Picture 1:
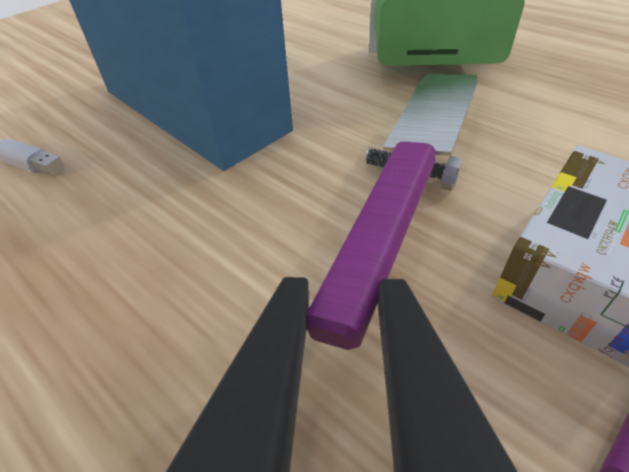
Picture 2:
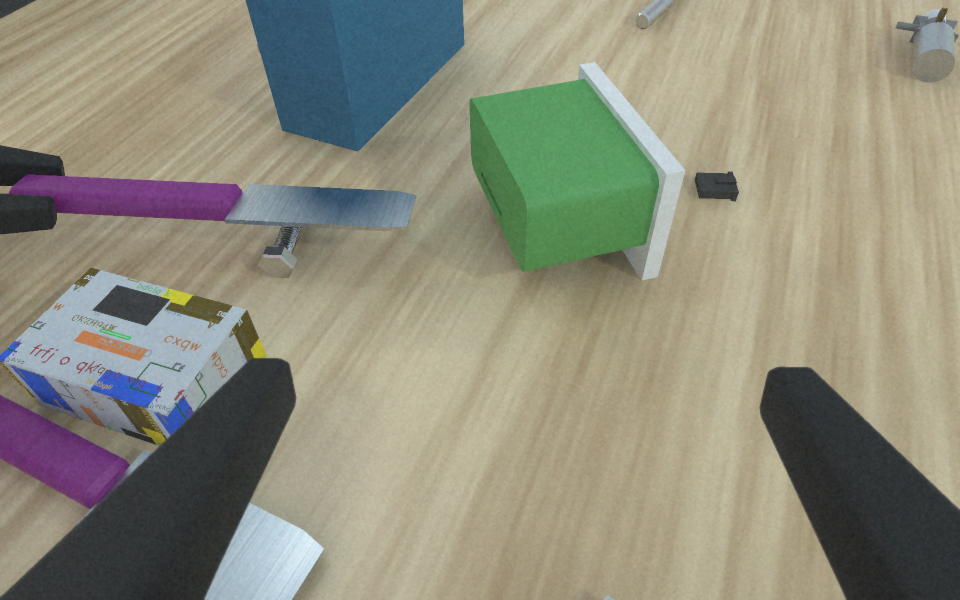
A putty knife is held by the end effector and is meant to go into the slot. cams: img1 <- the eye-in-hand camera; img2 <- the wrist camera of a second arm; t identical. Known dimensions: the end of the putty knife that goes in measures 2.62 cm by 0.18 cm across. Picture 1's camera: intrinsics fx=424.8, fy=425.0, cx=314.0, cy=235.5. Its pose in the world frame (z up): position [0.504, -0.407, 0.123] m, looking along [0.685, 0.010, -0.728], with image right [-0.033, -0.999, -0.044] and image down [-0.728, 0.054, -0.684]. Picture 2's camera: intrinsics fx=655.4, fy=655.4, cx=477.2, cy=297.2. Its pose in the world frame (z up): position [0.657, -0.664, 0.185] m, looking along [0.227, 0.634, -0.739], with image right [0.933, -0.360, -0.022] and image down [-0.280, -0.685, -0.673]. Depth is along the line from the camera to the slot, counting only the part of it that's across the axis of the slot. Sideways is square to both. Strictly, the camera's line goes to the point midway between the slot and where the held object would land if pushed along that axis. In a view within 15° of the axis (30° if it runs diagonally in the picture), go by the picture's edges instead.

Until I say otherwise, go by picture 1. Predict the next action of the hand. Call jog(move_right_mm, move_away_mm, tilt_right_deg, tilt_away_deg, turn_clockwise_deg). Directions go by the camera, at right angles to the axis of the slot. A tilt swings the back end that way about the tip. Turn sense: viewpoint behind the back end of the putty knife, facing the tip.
jog(-5.2, 0.7, 18, 10, 8)
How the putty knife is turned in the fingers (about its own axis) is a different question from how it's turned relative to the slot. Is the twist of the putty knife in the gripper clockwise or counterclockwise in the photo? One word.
counterclockwise
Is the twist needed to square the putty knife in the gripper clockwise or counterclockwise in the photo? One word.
clockwise
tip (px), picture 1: [451, 75]
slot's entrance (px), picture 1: [432, 52]
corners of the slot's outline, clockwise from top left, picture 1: [407, 50], [458, 48], [457, 54], [406, 55]
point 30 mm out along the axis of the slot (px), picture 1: [440, 78]
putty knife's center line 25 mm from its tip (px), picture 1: [440, 99]
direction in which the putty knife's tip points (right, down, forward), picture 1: [0.40, -0.67, 0.63]
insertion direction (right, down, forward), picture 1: [0.05, -0.73, 0.68]
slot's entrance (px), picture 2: [491, 193]
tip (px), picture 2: [411, 211]
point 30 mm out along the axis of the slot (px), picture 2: [417, 208]
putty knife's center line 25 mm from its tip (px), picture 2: [347, 208]
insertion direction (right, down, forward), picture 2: [0.96, -0.22, 0.17]
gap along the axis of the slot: 33 mm
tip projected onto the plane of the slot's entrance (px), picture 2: [494, 194]
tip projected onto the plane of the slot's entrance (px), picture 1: [441, 46]
